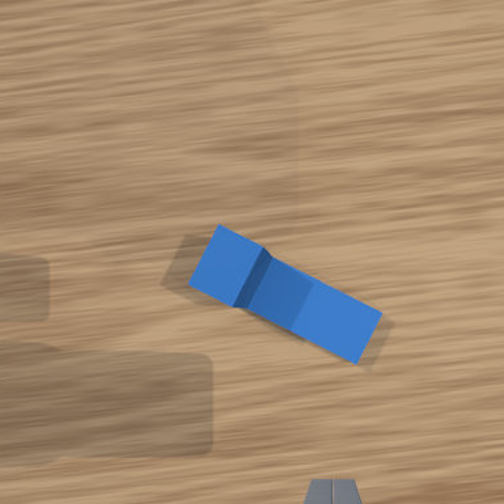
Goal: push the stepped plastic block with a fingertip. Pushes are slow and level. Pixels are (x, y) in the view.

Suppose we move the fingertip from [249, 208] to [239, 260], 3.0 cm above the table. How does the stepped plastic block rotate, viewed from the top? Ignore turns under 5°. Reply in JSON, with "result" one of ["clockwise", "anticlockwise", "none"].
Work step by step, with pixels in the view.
In the view, it goes mostly down.
The center of mass is at [272, 289].
The push's line passes left of the center of mass.
Pushing down, left of the center of mass, turns it counterclockwise.
Answer: {"result": "anticlockwise"}
